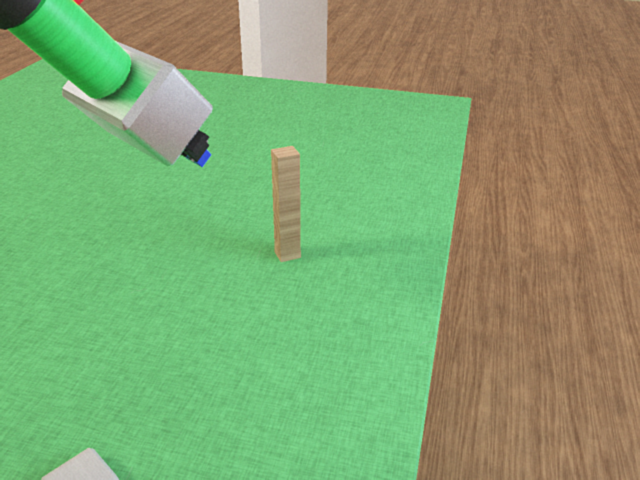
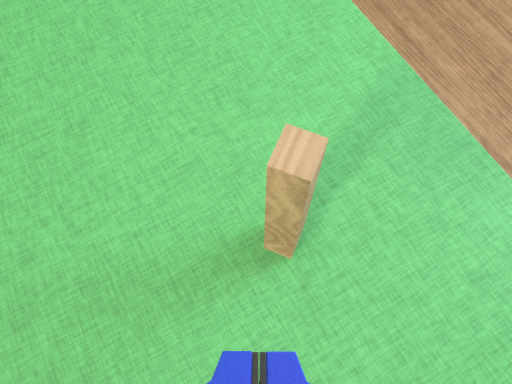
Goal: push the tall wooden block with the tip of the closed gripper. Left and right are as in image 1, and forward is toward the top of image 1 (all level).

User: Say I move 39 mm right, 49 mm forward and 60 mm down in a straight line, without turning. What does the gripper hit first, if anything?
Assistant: Nothing
